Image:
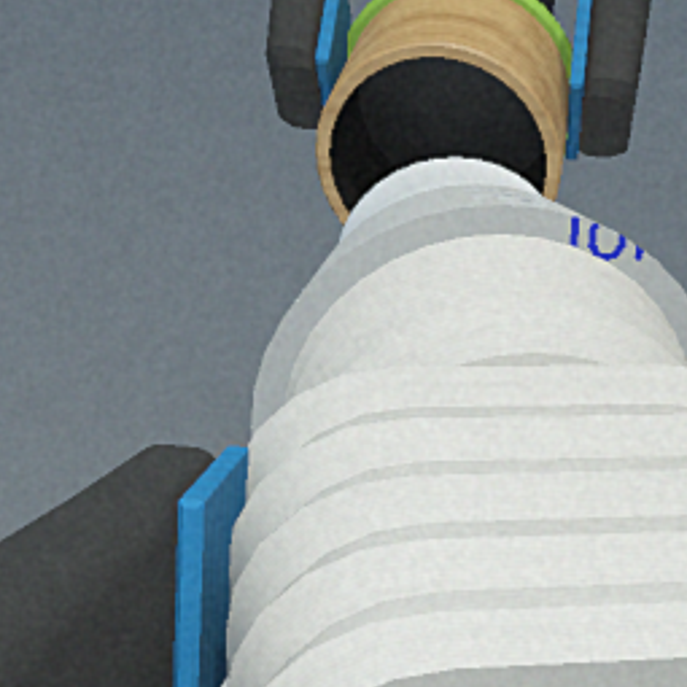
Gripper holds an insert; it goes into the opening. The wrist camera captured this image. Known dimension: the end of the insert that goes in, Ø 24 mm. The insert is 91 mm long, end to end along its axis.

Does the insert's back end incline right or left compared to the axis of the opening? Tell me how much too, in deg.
12° right
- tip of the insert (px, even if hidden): (446, 243)
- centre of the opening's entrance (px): (438, 163)
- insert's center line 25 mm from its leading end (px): (473, 351)
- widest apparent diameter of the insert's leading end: 169 px
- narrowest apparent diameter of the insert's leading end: 154 px
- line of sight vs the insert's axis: 25°
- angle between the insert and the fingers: 20°
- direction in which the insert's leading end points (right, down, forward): [-0.20, -0.52, 0.83]
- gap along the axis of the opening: 22 mm
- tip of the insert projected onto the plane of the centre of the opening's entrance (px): (466, 168)
